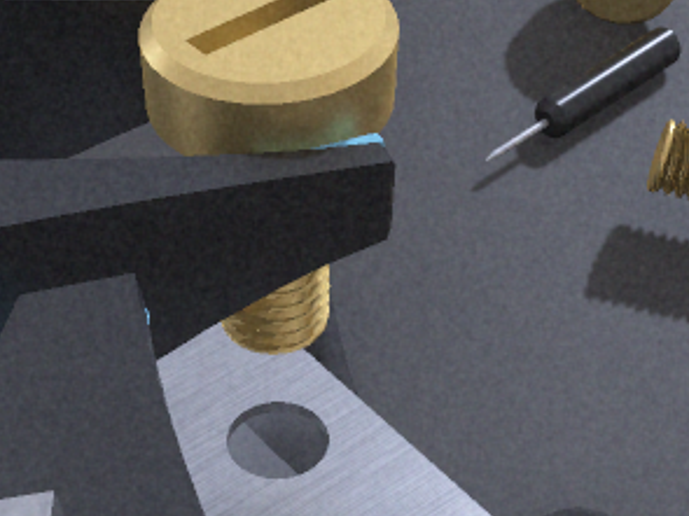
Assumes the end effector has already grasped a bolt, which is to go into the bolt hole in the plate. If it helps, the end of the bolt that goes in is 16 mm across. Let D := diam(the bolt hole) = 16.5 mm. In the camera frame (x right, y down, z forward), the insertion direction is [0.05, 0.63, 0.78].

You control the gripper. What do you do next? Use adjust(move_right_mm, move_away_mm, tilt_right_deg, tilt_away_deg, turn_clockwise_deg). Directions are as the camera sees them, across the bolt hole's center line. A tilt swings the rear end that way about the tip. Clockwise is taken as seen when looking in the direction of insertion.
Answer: adjust(0.1, 0.0, 0, 0, 0)
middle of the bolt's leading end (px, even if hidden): x=274, y=318
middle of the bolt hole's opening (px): x=277, y=439
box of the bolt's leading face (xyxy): [224, 285, 324, 354]
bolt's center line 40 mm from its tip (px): x=269, y=77
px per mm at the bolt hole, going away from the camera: 4.7
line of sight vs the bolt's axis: 47 deg
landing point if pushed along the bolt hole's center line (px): x=277, y=439
